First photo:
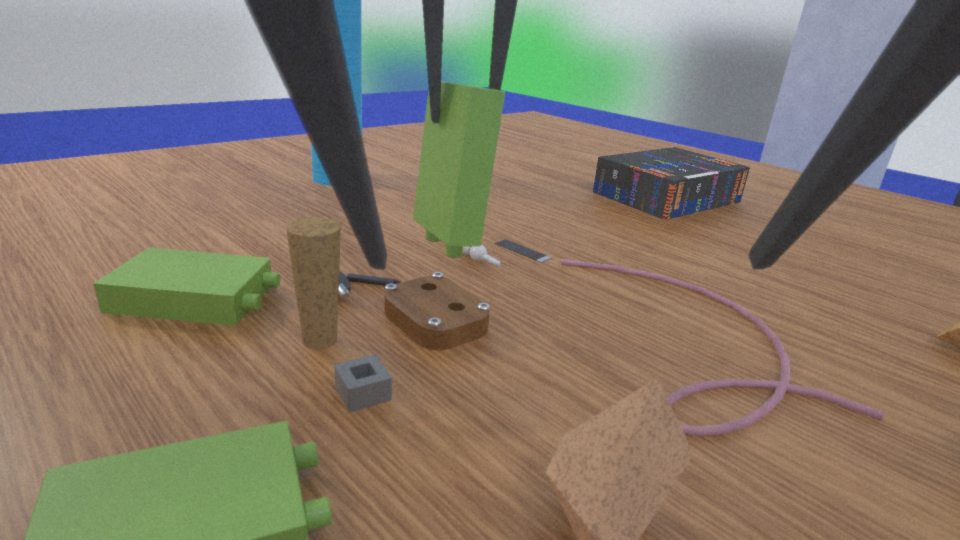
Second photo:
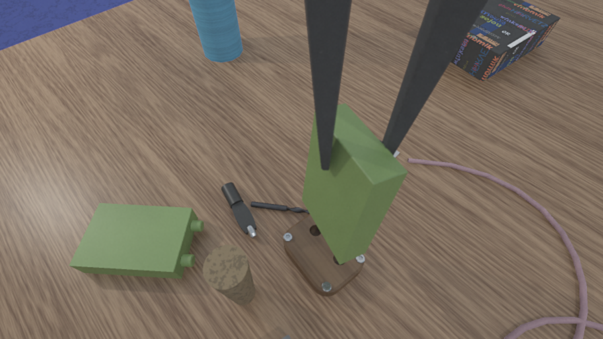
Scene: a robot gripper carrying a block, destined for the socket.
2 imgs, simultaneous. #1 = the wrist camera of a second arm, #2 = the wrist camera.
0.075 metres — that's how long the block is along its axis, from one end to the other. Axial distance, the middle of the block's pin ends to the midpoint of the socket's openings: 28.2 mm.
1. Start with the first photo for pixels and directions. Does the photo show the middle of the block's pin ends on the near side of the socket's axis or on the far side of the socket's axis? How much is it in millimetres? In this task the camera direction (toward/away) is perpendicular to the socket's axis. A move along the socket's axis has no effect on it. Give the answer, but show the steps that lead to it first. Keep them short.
The first photo: leading end at x=442, y=247, socket at x=442, y=296
The second photo: leading end at x=329, y=232, socket at x=327, y=244
Let g be the gap along the axis, d the offset away from the first photo's camera, and s the offset to the right in the first photo
s ≈ -0.9 mm
In the first photo it looks 23.5 mm out along the axis: 0.88 g + 0.47 d = 23.5
In the second photo it looks 7.1 mm out along the axis: 0.36 g + 0.9 d + 0.25 s = 7.1
Solving: g = 28.4 mm, d = -3.2 mm
Final answer: 3.2 mm to the near side
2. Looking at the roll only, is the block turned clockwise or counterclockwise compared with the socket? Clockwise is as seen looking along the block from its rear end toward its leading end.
clockwise
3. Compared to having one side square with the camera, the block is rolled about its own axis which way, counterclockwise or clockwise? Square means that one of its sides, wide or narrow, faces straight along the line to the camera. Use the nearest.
counterclockwise
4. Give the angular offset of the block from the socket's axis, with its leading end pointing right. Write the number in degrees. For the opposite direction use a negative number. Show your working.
Leading end at x=442, y=247
50 mm back along its center line: x=457, y=142
If it were straight, that would be at x=447, y=144
The difference has a component of 9.9 px right
At about 2.23 px/mm, that's 9.9 / 2.23 = 4.4 mm
Its rear end leans asin(4.4 / 50) = 5° that way, so its leading end points left
Final answer: -5
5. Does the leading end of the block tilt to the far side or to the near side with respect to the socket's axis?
near side
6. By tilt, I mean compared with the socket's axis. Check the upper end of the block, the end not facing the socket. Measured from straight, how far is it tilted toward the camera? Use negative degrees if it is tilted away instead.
-7°
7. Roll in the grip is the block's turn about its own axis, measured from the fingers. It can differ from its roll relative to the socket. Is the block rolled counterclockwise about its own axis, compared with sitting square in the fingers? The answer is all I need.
yes
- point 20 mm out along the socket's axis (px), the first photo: x=444, y=260
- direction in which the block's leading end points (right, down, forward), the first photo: [-0.15, 0.94, 0.30]
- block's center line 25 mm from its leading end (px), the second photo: x=336, y=208
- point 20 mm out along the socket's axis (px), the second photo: x=329, y=232
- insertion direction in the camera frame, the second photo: [0.00, 0.56, 0.83]
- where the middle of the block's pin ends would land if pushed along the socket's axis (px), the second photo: x=326, y=248
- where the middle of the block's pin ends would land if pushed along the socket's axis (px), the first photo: x=440, y=299
